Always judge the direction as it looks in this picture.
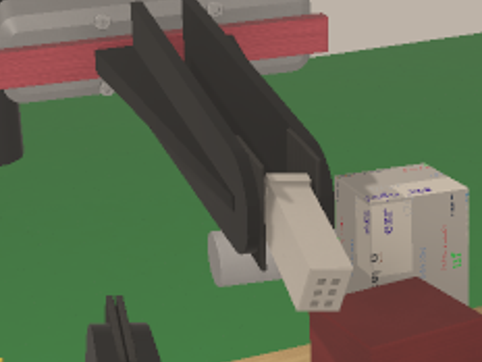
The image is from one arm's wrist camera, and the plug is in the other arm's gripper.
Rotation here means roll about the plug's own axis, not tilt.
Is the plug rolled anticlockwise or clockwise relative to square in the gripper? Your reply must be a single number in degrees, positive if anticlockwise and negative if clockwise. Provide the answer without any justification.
-8
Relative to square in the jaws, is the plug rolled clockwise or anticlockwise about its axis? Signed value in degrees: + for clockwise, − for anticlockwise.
8
